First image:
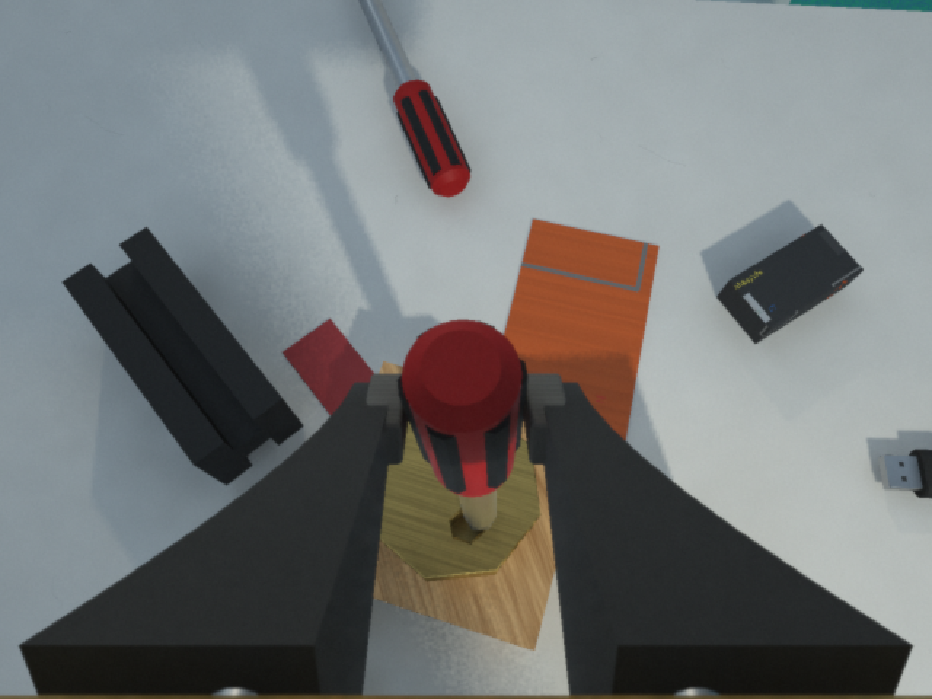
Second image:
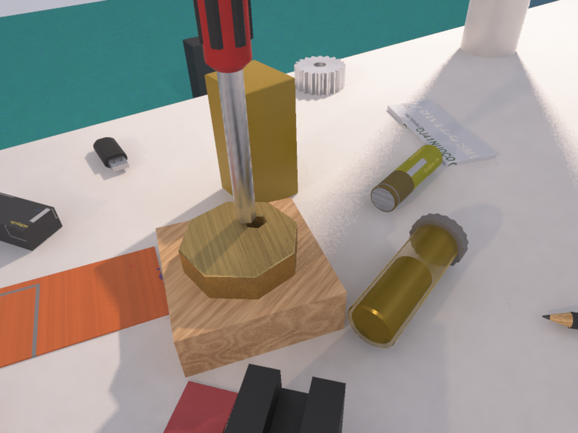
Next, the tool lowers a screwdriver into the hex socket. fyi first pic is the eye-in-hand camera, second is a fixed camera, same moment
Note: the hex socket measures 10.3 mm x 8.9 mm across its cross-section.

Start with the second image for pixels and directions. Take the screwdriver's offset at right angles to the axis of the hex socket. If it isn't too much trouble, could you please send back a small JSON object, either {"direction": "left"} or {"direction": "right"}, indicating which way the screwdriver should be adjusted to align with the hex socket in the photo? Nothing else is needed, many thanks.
{"direction": "right"}
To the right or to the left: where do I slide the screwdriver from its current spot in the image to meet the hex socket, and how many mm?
To the right, 4 mm
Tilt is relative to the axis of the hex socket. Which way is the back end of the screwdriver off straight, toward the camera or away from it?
Toward the camera, by 2°.
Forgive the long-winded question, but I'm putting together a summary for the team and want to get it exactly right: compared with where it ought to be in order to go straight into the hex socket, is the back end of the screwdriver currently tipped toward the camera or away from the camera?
Toward
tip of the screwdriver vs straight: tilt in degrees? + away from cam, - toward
+2°
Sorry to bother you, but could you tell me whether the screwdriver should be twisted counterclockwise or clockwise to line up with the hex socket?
Clockwise
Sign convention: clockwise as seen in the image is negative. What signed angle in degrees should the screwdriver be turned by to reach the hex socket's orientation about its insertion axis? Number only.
-17
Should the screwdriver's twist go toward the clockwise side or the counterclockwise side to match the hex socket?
clockwise
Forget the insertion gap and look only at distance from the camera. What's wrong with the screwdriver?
Too far from the camera.
